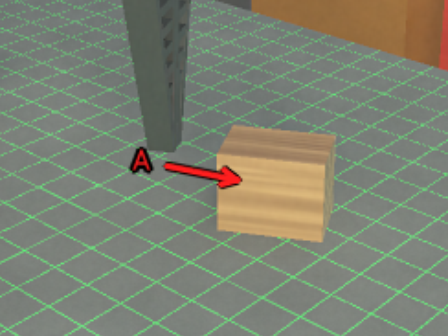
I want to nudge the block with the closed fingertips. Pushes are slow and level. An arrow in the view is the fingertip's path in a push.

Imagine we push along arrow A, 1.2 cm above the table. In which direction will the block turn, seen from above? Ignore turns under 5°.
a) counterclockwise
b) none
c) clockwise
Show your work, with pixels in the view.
The push goes from (167, 166) to (236, 180).
In the view, it goes mostly right.
The center of mass is at (276, 182). Projected to the push's height, it's at (276, 188).
The push's line passes through the center of mass.
Pushing right, through the center of mass, slides it with almost no turn.
Answer: b
